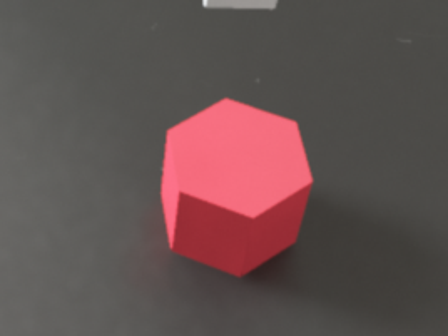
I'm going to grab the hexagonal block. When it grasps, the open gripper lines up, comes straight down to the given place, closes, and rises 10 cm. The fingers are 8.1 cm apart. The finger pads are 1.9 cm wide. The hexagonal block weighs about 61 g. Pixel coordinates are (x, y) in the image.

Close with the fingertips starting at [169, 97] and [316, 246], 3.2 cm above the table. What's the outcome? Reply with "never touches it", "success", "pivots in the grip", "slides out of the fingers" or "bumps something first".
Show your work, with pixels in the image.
Way in: clear.
The fingers overlap it by 0.5 cm from their tips.
Width at the pads: 4.5 cm
Once gripped, the pads press on it head-on.
Weight: about 61 g
Center of mass: [232, 187], 0.1 cm horizontally from the middle of where it's gripped
The pads can hold that.
Answer: success
